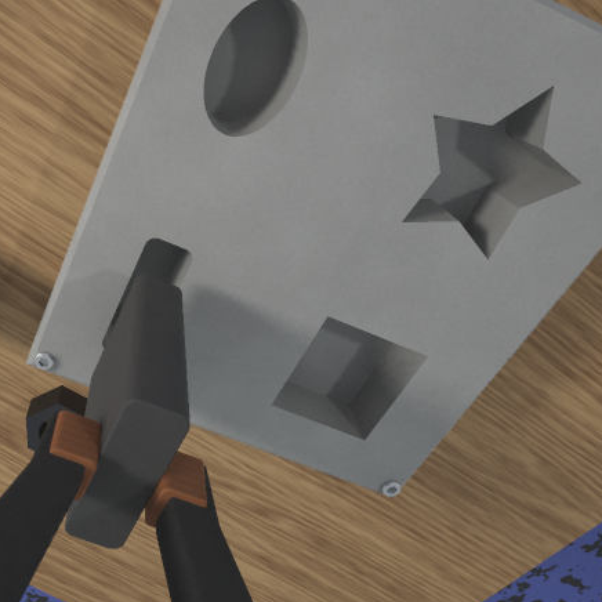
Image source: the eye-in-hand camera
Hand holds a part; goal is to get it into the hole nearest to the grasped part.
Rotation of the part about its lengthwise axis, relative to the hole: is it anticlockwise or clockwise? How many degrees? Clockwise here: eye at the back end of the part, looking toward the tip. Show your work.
Across its tip, its midline runs from (113, 330) to (155, 346)
Matched to the hole, that would run from (113, 330) to (155, 346)
So it's rolled about 0°
Final answer: 0°

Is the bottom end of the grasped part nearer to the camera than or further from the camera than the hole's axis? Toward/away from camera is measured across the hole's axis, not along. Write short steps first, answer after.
Tip at (134, 338), hole at (145, 303)
Gap along the axis ≈ 13.3 mm
Pushed straight in, it lands at (135, 319)
Its miss has a component of 16.8 px further from the camera
Scale that way ≈ 2.78 px/mm
Offset = 16.8 / 2.78 = 6.0 mm
Final answer: further

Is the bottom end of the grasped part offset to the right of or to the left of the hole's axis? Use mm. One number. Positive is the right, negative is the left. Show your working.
Tip at (134, 338), hole at (145, 303)
Gap along the axis ≈ 13.3 mm
Pushed straight in, it lands at (135, 319)
Its miss has a component of 8.8 px to the left
Scale that way ≈ 3.07 px/mm
Offset = 8.8 / 3.07 = 2.9 mm
Final answer: -2.9

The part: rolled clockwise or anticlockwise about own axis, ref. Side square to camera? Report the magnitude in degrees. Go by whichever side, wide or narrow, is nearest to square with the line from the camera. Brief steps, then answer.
Across its tip, its midline runs from (113, 330) to (155, 346)
Square to the camera, that would run from (112, 336) to (157, 339)
So it's rolled about 19° clockwise
Final answer: 19° clockwise

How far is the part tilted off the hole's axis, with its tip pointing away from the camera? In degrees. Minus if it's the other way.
0

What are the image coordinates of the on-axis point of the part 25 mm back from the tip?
(131, 379)

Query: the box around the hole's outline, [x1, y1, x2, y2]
[103, 238, 191, 361]

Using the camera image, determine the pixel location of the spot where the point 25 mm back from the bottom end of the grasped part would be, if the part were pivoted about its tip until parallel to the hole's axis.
(132, 379)

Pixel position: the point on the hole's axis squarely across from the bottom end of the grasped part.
(144, 321)

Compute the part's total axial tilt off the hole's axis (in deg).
0
